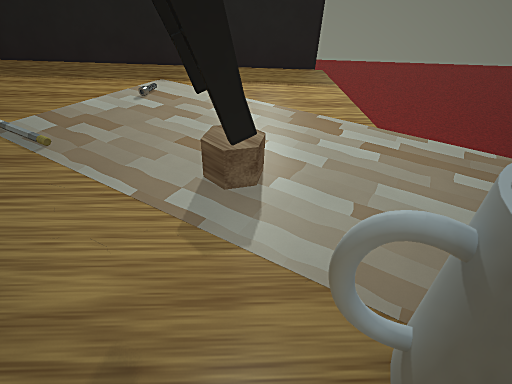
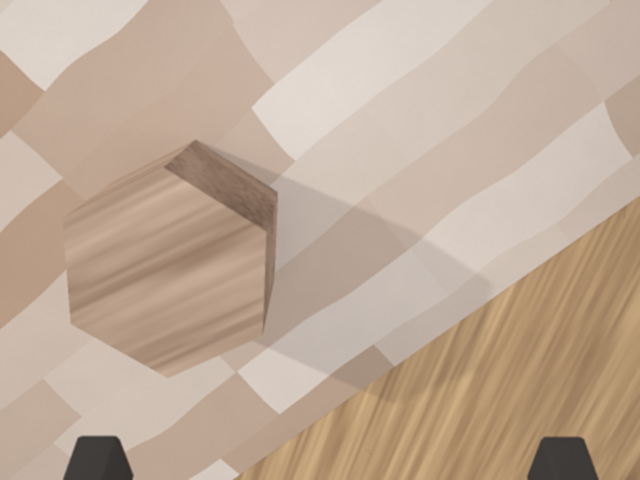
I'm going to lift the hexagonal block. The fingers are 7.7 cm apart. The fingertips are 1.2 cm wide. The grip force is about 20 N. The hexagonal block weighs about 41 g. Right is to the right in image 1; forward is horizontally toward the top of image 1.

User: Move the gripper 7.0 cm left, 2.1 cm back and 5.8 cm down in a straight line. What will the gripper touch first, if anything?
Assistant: Nothing
